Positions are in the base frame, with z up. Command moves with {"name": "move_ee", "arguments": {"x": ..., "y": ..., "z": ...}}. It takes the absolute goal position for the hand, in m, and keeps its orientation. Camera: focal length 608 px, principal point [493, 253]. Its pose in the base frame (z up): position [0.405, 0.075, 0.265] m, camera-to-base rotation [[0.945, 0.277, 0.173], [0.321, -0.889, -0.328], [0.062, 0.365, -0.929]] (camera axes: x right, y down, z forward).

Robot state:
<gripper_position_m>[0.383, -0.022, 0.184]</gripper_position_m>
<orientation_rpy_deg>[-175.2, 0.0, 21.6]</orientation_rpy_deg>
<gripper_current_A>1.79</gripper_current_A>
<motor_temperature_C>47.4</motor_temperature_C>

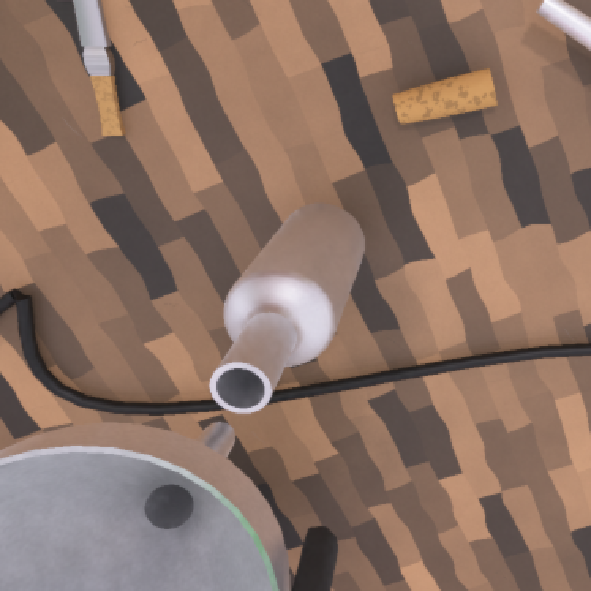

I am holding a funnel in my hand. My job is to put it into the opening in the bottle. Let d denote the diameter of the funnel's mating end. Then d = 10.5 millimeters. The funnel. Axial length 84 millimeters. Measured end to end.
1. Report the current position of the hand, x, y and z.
[0.383, -0.022, 0.184]
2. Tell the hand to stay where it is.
{"name": "move_ee", "arguments": {"x": 0.383, "y": -0.022, "z": 0.184}}
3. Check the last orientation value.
[-175.2, 0.0, 21.6]
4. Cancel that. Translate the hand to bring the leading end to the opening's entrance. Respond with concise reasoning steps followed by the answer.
Now at [0.383, -0.022, 0.184]
Move by [0.000, 0.008, -0.012]
x: 0.383 + 0.000 = 0.383
y: -0.022 + 0.008 = -0.014
z: 0.184 - 0.012 = 0.172
So: {"name": "move_ee", "arguments": {"x": 0.383, "y": -0.014, "z": 0.172}}
